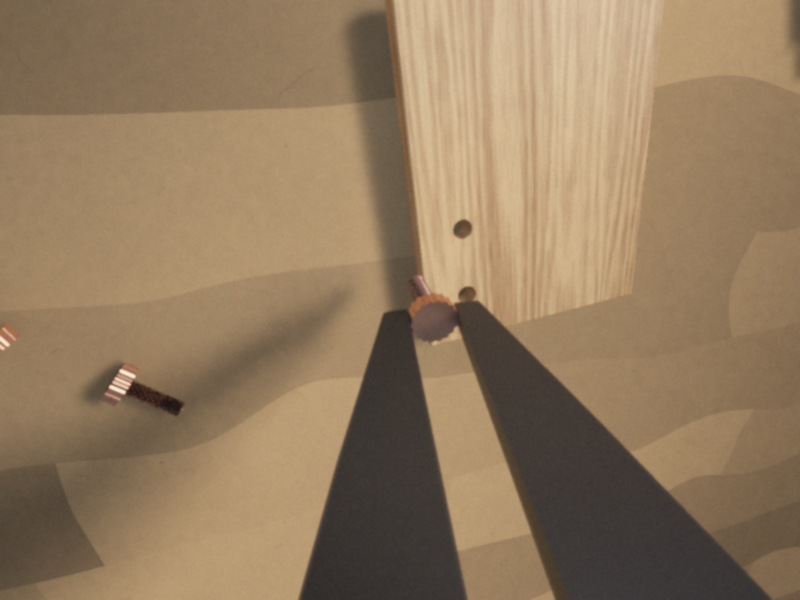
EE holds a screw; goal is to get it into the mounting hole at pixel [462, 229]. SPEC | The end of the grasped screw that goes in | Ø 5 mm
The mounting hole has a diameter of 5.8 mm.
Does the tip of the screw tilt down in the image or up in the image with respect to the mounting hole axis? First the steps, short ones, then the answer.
Tip at [416, 283]
20 mm back along its center line: [434, 320]
If it were straight, that would be at [441, 312]
The difference has a component of 7.6 px down in the image
At about 3.72 px/mm, that's 7.6 / 3.72 = 2.0 mm
Its tail end leans asin(2.0 / 20) = 6° that way, so its tip points up in the image
Answer: Up
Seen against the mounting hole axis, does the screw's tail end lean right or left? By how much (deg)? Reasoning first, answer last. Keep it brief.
Tip at [416, 283]
20 mm back along its center line: [434, 320]
If it were straight, that would be at [441, 312]
The difference has a component of 6.6 px left
At about 3.93 px/mm, that's 6.6 / 3.93 = 1.7 mm
Its tail end leans asin(1.7 / 20) = 5° that way, so its tip points right
Answer: 5 degrees left
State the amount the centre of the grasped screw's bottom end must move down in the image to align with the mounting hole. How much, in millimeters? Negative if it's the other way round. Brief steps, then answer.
Tip at [416, 283], mounting hole at [462, 229]
Gap along the axis ≈ 8.4 mm
Pushed straight in, it lands at [408, 273]
Its miss has a component of 38.5 px down in the image
Scale that way ≈ 3.24 px/mm
Offset = 38.5 / 3.24 = 11.9 mm
Answer: -11.9
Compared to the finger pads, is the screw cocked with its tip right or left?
Left
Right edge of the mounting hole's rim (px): [471, 229]
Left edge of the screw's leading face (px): [408, 283]
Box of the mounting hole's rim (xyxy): [453, 220, 471, 239]
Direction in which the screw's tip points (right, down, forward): [-0.19, -0.49, 0.85]
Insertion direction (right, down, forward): [-0.27, -0.39, 0.88]
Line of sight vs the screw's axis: 30 degrees
